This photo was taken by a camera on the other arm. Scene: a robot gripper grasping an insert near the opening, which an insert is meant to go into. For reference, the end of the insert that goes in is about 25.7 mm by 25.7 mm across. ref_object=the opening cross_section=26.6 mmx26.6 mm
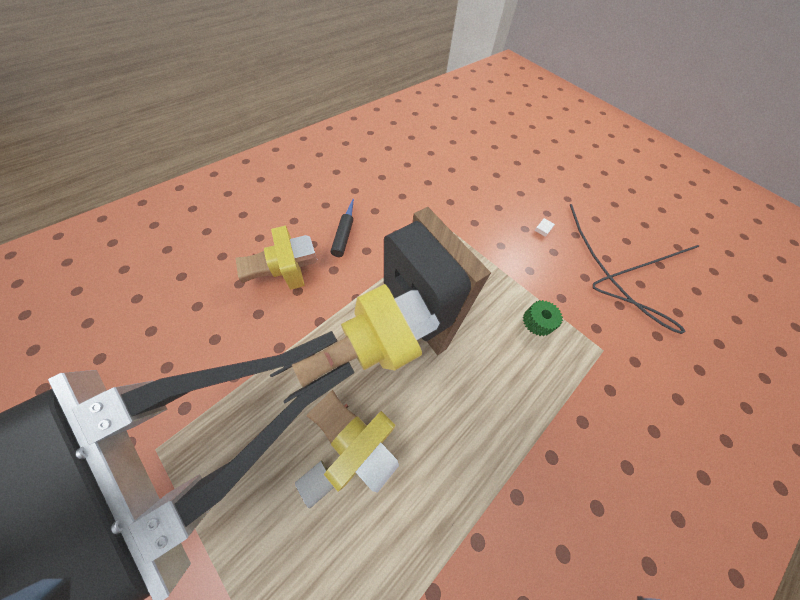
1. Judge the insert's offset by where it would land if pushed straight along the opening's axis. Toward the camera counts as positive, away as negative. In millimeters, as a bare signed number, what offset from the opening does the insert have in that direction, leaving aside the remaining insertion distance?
25
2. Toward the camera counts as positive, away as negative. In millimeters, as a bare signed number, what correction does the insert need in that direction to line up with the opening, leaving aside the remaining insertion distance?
-25
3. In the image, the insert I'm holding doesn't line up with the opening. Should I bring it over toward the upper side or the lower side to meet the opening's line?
upper
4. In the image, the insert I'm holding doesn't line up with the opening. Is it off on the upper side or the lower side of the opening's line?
lower
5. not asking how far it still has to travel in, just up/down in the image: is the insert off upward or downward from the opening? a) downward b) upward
a
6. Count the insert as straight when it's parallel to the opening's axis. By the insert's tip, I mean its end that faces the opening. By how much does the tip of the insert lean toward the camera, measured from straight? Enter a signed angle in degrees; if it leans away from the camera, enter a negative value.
3°
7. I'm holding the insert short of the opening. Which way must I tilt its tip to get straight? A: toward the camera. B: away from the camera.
B
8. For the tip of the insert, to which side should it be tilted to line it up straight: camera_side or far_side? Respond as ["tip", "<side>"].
["tip", "far_side"]
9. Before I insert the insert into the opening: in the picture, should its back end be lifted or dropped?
Dropped
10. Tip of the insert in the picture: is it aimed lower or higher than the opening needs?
lower
